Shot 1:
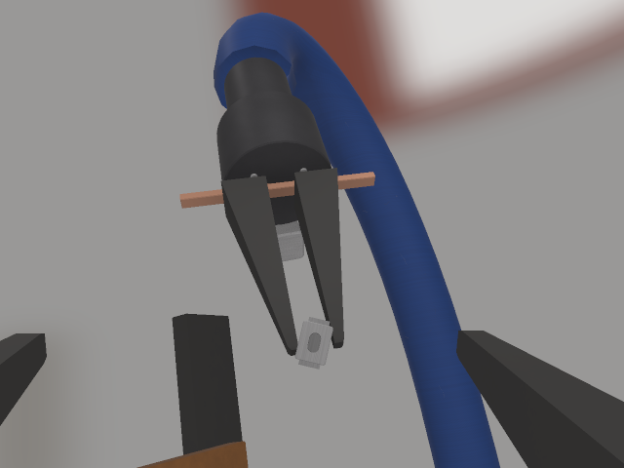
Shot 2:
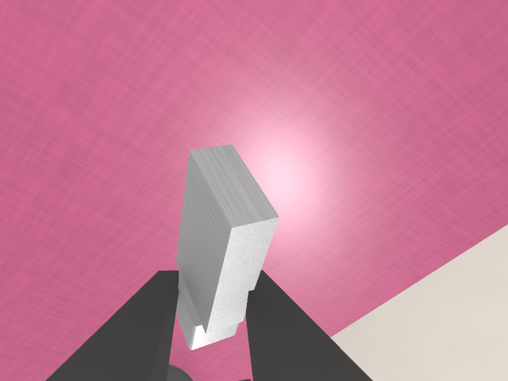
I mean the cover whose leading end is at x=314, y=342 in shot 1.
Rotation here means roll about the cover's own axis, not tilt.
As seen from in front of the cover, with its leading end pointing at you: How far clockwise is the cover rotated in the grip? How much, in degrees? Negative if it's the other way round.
22
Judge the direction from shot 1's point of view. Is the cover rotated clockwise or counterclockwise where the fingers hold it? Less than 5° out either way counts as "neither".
clockwise
